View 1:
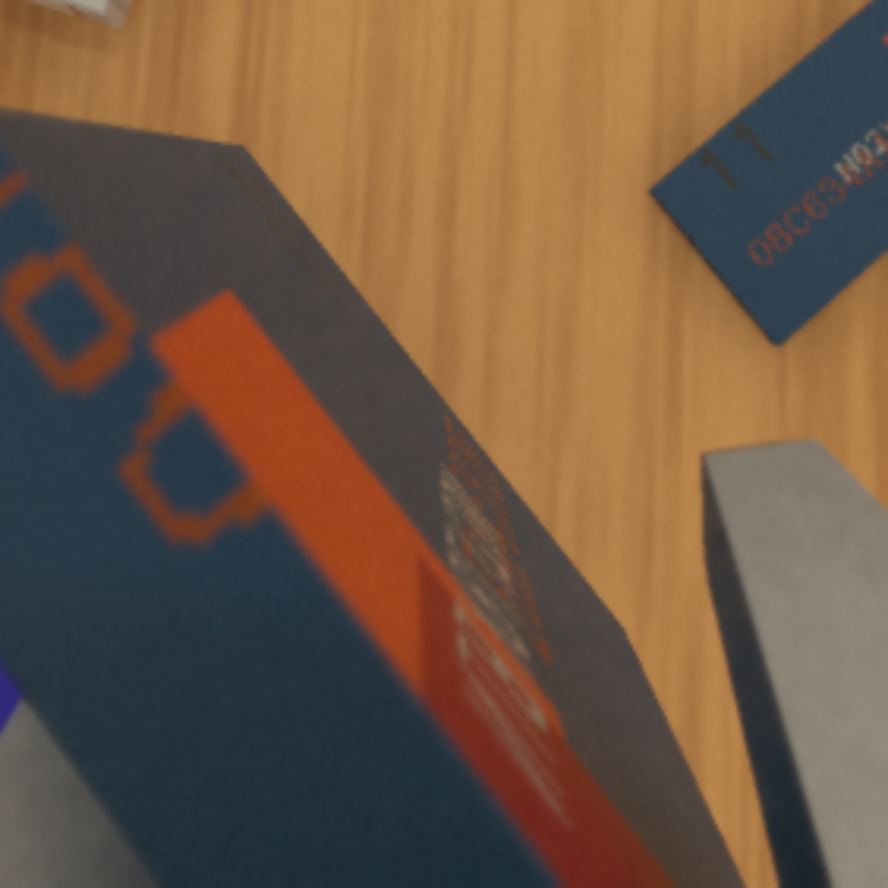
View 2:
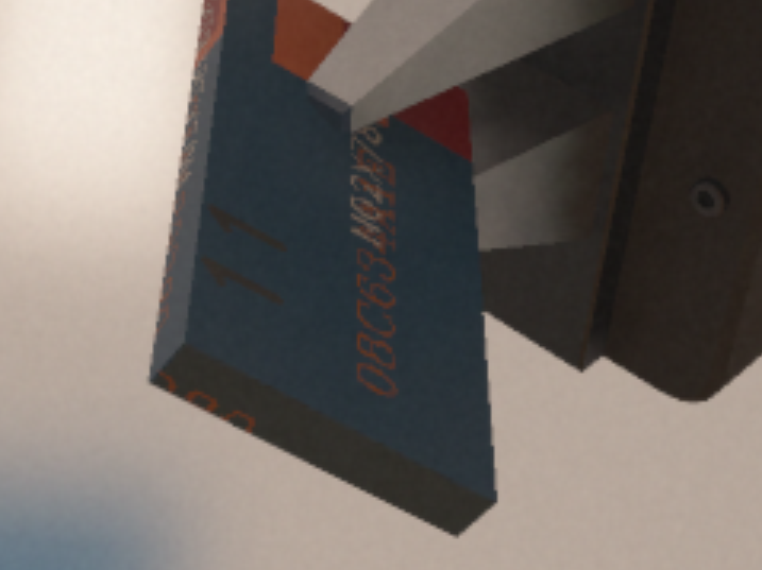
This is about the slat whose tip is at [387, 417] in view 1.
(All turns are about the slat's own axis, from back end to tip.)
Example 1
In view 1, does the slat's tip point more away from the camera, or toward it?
away

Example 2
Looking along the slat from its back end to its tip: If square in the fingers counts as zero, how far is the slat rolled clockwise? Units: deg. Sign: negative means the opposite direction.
-32

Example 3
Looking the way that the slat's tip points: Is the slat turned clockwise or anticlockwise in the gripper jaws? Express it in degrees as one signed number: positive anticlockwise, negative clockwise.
32

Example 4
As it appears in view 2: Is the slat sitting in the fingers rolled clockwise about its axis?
yes

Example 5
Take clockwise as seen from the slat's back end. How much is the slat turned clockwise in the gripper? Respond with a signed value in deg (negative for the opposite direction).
-32
